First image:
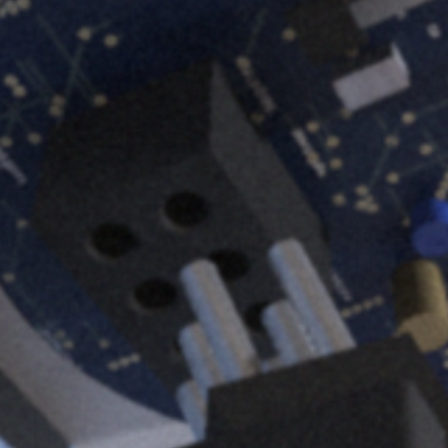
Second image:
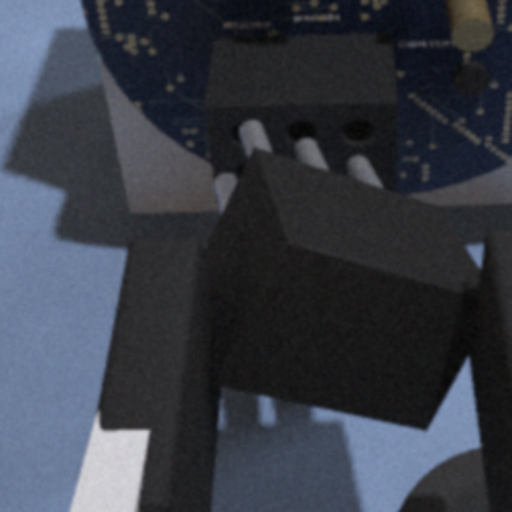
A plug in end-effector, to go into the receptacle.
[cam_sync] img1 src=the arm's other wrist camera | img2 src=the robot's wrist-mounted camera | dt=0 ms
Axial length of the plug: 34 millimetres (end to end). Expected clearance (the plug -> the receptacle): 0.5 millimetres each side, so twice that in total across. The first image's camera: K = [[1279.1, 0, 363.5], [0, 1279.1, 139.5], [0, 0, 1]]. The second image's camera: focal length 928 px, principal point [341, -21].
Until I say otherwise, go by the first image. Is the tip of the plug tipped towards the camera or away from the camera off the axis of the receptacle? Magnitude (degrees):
Towards, 5°
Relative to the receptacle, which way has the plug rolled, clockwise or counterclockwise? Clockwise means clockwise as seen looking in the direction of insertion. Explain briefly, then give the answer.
Across its tip, its midline runs from [183, 337] to [288, 310]
Matched to the receptacle, that would run from [189, 354] to [283, 293]
So it's rolled about 30° clockwise
Answer: Clockwise
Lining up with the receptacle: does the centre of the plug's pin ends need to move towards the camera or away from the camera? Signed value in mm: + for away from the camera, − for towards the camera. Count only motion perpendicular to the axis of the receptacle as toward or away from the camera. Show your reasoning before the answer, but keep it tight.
The first image: tip at [236, 323], receptacle at [190, 283]
The second image: tip at [292, 174], receptacle at [303, 154]
Let g be the gap along the axis, d the offset away from the first image's camera, and s the offset to the right in the first image
s ≈ 4.4 mm
In the first image it looks 3.6 mm out along the axis: 0.68 g + 0.73 d - 0.02 s = 3.6
In the second image it looks -1.4 mm across the axis (right is positive): 0.9 d + 0.44 s = -1.4
Solving: g = 9.4 mm, d = -3.7 mm
Answer: 3.7
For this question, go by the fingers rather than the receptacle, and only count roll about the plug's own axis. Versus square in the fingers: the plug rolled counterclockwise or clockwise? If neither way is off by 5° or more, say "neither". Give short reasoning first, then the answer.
Across its tip, its midline runs from [183, 337] to [288, 310]
Square in the fingers, that would run from [188, 353] to [284, 294]
So it's rolled about 28° clockwise
Answer: Clockwise
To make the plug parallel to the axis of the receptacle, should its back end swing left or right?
Left
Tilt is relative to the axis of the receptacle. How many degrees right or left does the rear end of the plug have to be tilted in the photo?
20° left.
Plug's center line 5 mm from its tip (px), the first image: [256, 364]
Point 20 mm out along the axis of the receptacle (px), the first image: [184, 442]
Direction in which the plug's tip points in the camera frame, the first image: [-0.41, -0.63, 0.66]
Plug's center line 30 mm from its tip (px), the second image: [352, 319]
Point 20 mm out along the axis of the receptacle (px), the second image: [301, 267]
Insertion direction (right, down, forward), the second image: [-0.02, -0.56, 0.83]
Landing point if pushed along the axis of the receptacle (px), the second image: [294, 125]
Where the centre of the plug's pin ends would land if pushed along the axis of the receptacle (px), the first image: [236, 255]
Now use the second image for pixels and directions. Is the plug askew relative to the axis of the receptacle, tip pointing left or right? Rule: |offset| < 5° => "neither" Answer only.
Left
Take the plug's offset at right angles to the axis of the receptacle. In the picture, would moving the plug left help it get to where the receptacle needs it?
No
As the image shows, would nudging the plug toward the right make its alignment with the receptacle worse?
No
